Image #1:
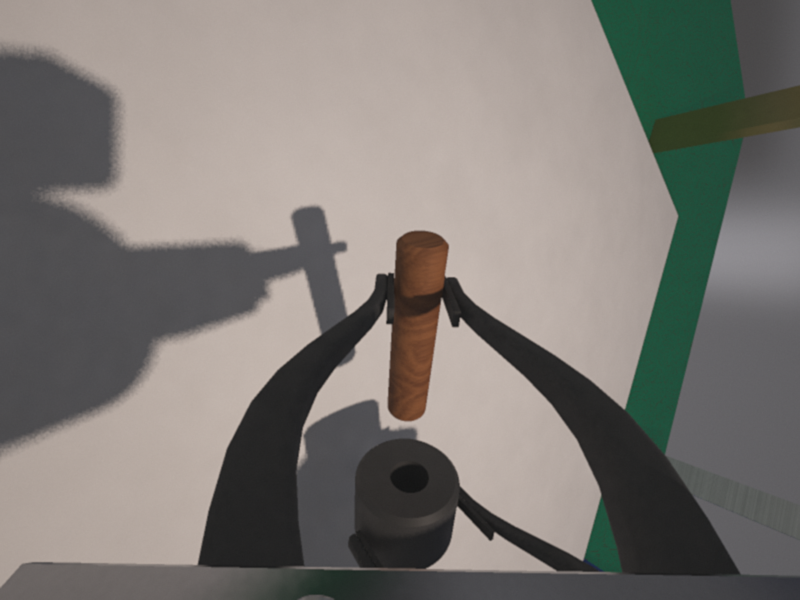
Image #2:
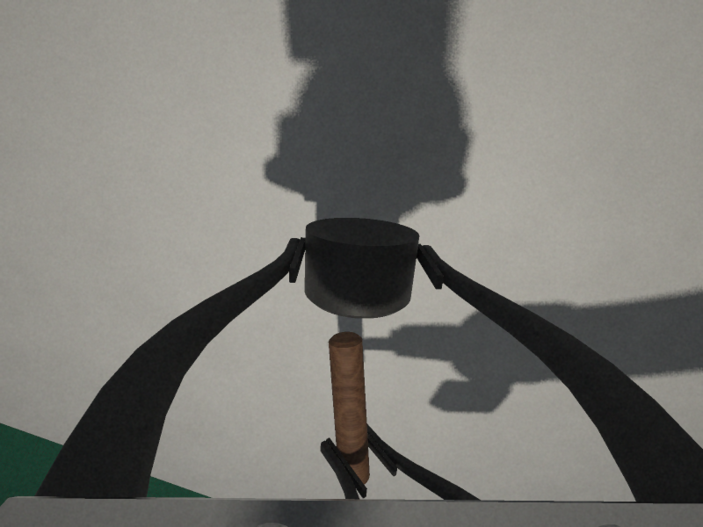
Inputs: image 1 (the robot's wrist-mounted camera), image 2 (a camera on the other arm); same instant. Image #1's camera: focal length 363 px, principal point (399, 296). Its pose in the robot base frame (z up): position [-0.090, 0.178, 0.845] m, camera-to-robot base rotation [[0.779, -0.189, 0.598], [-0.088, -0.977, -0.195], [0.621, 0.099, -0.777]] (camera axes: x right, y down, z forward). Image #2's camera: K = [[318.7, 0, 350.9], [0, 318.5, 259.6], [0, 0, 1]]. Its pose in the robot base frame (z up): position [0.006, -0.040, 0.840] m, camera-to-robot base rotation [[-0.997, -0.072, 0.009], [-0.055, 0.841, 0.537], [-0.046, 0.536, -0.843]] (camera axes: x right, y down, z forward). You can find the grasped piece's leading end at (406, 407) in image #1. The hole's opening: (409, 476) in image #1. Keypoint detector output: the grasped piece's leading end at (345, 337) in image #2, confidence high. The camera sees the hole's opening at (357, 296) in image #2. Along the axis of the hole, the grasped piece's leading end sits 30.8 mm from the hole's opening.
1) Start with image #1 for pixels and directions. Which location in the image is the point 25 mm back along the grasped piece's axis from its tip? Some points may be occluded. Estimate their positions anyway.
(410, 370)

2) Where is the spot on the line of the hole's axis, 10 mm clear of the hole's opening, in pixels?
(410, 460)

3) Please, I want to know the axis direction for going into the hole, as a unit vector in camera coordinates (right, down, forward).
[-0.06, 0.93, 0.37]

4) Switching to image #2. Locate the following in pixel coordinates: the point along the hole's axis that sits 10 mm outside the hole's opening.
(356, 314)

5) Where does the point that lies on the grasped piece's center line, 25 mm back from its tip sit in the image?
(347, 378)

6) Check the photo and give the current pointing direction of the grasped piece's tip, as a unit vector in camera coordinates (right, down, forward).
[-0.06, -0.98, -0.17]

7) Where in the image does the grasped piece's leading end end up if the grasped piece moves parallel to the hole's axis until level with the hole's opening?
(348, 285)

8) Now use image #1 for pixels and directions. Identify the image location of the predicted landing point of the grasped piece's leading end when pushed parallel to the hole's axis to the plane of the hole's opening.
(402, 456)

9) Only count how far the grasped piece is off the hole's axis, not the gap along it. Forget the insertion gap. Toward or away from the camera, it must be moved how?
Toward the camera

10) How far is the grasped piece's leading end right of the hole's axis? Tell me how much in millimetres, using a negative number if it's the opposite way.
-4

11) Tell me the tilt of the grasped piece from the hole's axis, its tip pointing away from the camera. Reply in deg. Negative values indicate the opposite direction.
11.5

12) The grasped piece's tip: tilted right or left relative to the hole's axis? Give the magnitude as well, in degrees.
0.9 deg left

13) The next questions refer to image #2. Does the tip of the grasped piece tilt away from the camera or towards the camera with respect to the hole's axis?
Away

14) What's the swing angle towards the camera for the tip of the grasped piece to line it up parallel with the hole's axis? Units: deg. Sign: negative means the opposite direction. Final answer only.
8.9
